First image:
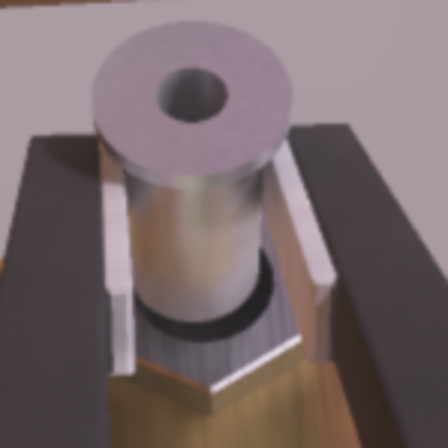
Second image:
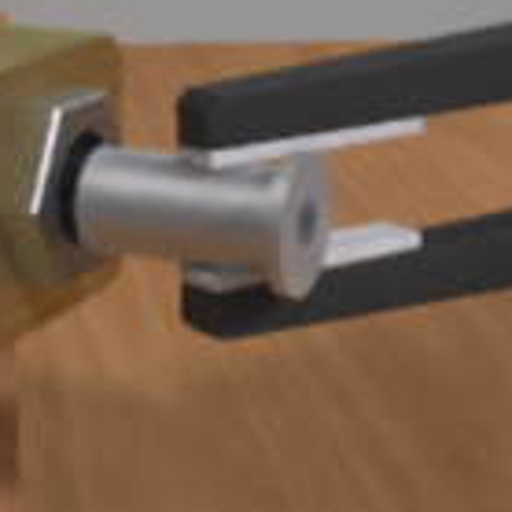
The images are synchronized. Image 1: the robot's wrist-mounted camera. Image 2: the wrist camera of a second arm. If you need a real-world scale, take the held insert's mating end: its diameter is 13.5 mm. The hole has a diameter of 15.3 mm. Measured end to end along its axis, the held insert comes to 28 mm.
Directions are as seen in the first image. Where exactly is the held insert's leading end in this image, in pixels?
(193, 267)
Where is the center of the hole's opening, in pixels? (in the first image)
(202, 280)
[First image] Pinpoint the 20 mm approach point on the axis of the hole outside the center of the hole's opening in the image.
(202, 168)
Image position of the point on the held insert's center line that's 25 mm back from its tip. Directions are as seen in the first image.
(192, 118)
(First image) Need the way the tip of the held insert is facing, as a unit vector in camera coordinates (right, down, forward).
[0.05, 0.73, 0.68]
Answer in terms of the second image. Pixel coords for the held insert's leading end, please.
(100, 198)
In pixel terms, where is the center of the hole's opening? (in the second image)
(85, 189)
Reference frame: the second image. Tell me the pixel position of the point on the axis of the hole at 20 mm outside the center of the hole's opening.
(227, 207)
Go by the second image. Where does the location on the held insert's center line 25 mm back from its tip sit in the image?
(281, 221)
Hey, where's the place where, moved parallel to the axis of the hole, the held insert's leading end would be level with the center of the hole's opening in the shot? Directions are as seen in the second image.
(84, 196)
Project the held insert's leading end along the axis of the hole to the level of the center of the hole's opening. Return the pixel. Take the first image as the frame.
(193, 278)
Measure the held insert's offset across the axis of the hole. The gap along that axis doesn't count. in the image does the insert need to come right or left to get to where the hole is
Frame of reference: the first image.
right
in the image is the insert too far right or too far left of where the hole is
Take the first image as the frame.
too far left
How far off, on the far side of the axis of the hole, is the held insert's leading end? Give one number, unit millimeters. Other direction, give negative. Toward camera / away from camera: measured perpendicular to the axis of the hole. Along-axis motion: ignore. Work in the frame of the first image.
0.3
